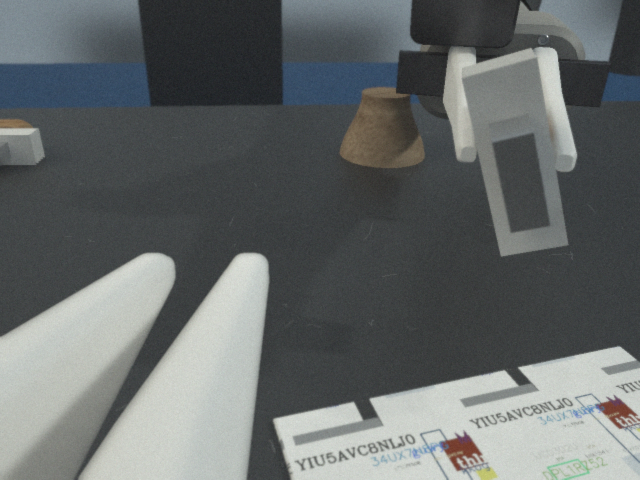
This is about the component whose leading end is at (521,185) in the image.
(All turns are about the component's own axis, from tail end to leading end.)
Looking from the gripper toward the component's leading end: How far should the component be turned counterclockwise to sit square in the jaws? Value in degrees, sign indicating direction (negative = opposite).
20
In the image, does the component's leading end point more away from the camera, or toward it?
toward
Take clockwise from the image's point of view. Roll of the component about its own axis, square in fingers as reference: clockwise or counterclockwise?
counterclockwise
